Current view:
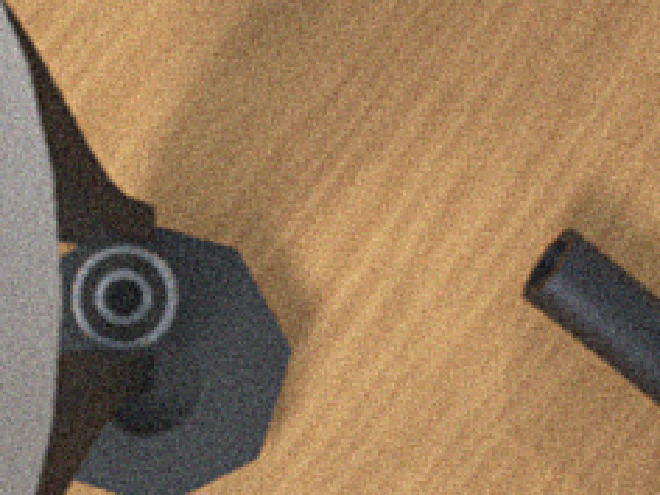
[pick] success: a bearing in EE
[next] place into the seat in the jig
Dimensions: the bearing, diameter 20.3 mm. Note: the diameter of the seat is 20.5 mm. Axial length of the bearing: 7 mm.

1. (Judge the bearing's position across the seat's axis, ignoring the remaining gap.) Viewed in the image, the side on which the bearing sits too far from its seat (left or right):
Left
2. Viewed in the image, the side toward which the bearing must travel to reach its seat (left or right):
Right
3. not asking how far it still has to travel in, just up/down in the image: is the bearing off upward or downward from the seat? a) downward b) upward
b
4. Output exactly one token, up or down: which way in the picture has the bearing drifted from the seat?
up
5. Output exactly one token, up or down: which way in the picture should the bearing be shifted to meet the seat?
down
